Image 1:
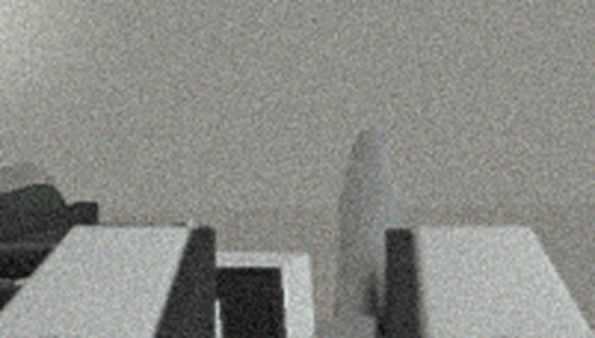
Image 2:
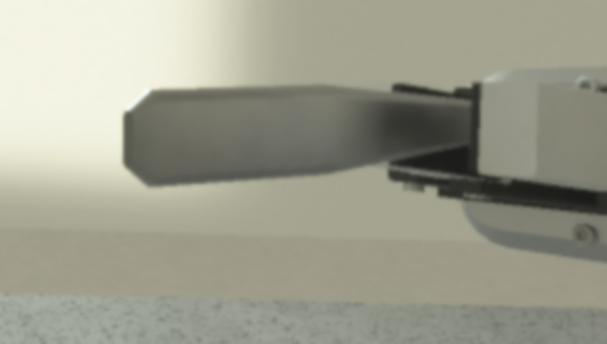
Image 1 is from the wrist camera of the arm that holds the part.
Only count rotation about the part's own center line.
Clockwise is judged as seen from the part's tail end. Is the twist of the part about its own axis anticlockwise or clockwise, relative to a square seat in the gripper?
anticlockwise
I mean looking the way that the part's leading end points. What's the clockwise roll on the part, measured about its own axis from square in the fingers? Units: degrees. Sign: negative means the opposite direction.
-5.0
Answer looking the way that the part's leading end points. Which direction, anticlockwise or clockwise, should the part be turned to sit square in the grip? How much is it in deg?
clockwise, 5.0 deg
